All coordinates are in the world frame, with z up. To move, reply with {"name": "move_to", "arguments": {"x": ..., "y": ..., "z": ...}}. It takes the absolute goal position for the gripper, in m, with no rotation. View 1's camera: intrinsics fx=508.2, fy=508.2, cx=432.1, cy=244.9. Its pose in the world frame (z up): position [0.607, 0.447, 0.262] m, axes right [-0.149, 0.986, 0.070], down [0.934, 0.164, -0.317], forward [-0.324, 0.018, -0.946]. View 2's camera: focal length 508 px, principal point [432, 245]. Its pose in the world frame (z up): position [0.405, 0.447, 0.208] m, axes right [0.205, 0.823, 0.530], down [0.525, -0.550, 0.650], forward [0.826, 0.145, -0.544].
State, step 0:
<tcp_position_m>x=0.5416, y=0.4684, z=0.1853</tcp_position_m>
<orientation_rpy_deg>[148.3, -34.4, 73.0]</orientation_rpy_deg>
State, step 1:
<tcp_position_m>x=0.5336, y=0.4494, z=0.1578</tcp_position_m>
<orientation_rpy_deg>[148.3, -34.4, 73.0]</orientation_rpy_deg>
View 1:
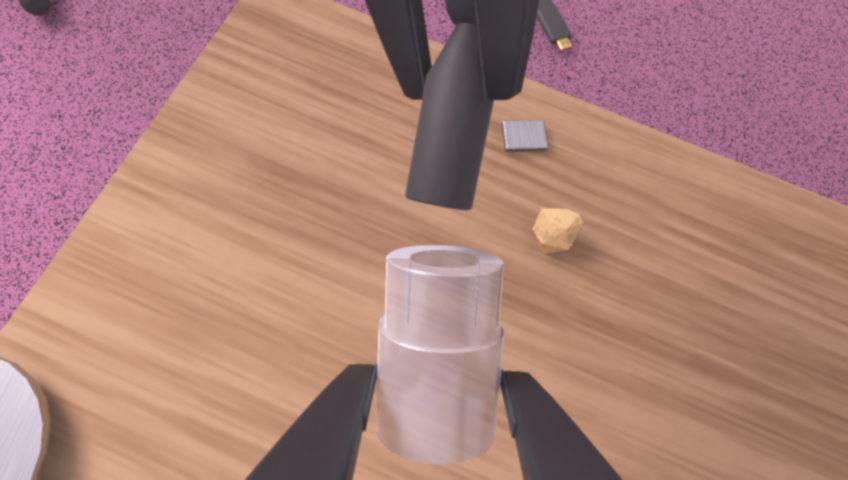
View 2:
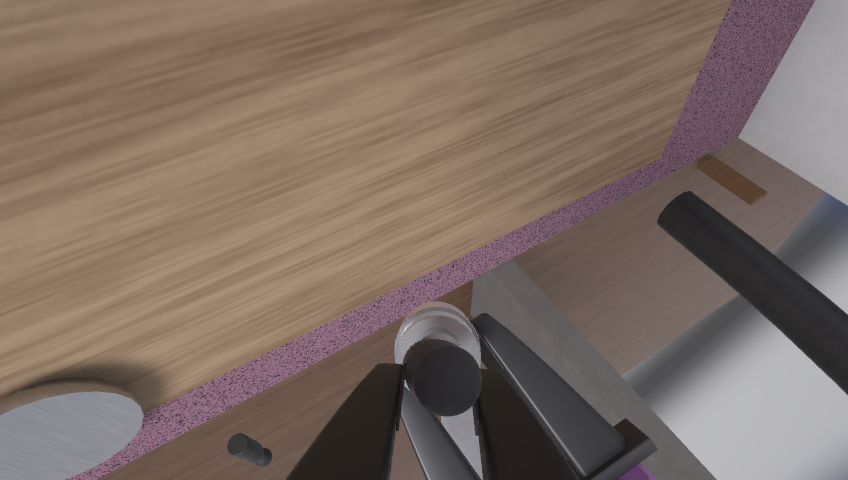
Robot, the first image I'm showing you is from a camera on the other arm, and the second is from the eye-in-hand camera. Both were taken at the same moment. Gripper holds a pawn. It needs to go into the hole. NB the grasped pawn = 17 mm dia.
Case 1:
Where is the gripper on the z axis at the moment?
0.1578 m
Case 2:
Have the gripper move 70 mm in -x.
{"name": "move_to", "arguments": {"x": 0.4636, "y": 0.4494, "z": 0.1578}}
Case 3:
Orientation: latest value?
[148.3, -34.4, 73.0]
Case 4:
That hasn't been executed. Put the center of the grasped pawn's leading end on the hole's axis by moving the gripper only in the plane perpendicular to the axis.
{"name": "move_to", "arguments": {"x": 0.5343, "y": 0.4518, "z": 0.1595}}
